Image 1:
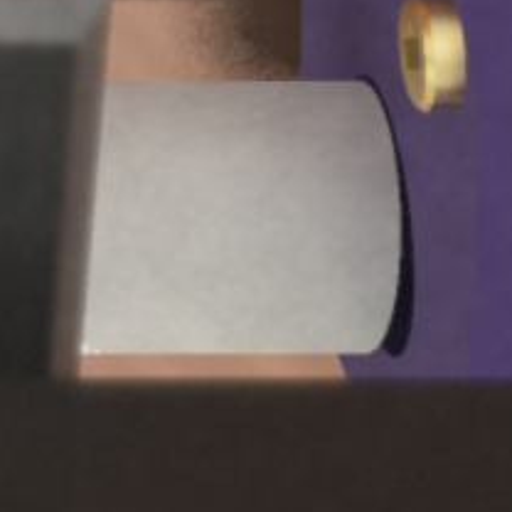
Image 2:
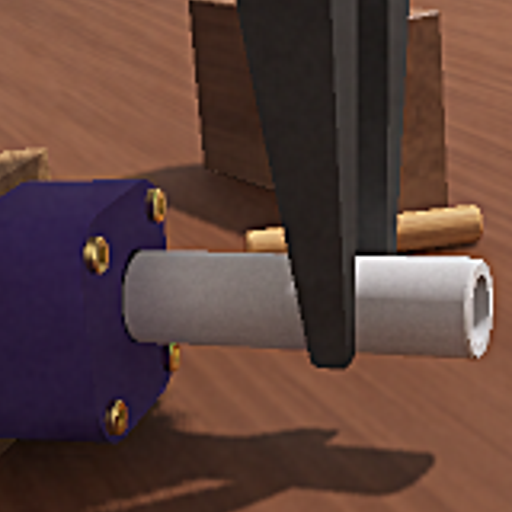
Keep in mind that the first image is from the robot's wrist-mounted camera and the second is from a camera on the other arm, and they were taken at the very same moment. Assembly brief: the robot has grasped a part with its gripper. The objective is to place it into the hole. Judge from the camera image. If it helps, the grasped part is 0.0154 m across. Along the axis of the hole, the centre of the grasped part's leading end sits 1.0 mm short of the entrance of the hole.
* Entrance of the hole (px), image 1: (377, 214)
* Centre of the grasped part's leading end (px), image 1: (360, 215)
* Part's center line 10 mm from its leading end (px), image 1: (185, 215)
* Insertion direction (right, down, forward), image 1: [0.99, -0.09, -0.05]
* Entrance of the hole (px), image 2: (138, 296)
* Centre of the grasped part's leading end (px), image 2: (143, 296)
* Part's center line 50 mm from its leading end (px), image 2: (434, 307)
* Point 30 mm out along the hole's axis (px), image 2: (312, 297)
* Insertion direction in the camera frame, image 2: [-0.94, -0.02, 0.35]
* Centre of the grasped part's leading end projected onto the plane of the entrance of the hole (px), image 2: (138, 296)
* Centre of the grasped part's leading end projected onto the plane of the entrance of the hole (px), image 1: (377, 214)
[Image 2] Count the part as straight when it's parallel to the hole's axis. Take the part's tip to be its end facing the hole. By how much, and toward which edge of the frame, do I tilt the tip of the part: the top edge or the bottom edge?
2° toward the bottom edge
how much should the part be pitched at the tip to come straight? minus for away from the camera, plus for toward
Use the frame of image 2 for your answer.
+6°
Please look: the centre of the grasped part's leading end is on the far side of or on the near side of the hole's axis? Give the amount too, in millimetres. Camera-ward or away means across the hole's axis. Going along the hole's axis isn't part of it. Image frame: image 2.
0.0 mm
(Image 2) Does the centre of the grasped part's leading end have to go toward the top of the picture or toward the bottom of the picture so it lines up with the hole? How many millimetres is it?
0.0 mm
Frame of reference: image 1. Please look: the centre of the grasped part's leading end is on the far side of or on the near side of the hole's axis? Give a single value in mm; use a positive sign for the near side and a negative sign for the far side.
0.0
